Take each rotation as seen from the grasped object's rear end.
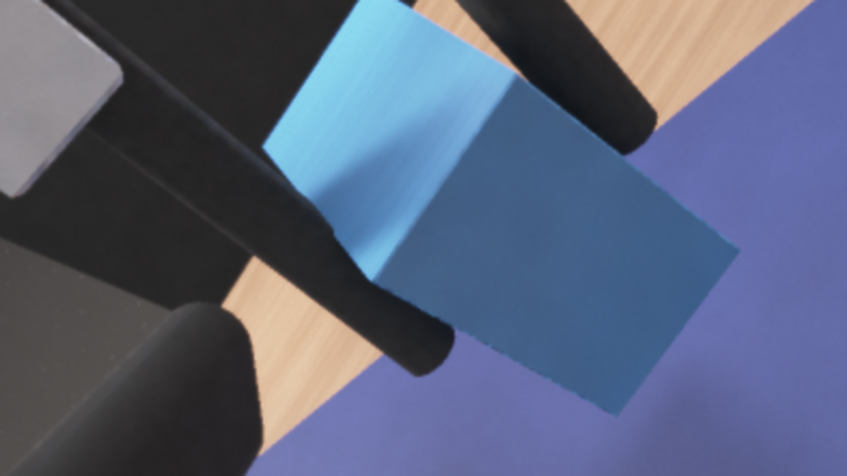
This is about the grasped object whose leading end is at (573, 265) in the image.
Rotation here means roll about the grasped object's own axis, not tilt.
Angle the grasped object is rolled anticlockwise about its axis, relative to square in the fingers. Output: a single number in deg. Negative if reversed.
-9
